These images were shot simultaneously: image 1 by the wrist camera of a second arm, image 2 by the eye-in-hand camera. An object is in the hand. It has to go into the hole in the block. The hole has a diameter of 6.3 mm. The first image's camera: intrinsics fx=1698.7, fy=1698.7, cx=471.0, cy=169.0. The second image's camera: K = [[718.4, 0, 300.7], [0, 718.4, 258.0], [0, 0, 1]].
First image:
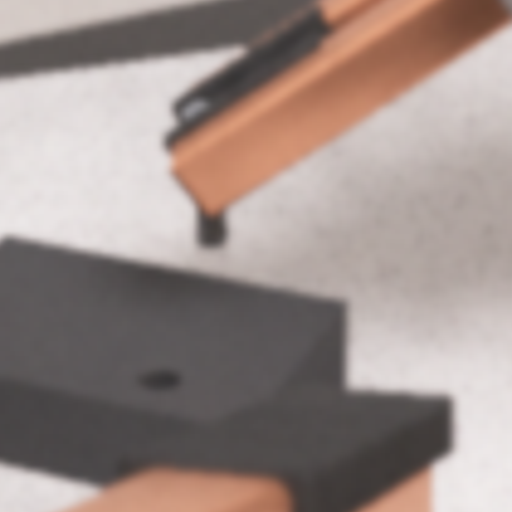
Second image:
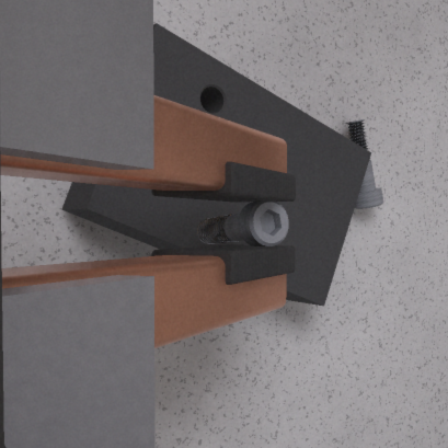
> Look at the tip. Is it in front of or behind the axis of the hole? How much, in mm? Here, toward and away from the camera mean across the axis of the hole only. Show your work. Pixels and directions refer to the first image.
The first image: tip at (211, 241), hole at (160, 378)
The second image: tip at (208, 231), hole at (213, 99)
Let g be the gap along the axis, d the offset away from the first image's camera, and s the offset to the right in the first image
s ≈ 9.1 mm
In the first image it looks 23.5 mm out along the axis: 0.85 g + 0.52 d - 0.01 s = 23.5
In the second image it looks 27.4 mm across the axis (down is positive): 0.97 d - 0.24 s = 27.4
Solving: g = 9.1 mm, d = 30.5 mm
Answer: Behind, 30.5 mm
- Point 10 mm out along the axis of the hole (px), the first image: (158, 324)
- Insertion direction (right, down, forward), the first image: [-0.05, 0.91, 0.41]
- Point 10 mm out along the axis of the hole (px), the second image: (234, 93)
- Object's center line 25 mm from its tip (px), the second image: (268, 222)
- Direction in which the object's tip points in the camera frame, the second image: [-0.58, 0.04, 0.82]
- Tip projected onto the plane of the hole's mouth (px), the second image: (189, 231)
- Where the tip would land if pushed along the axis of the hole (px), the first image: (212, 286)
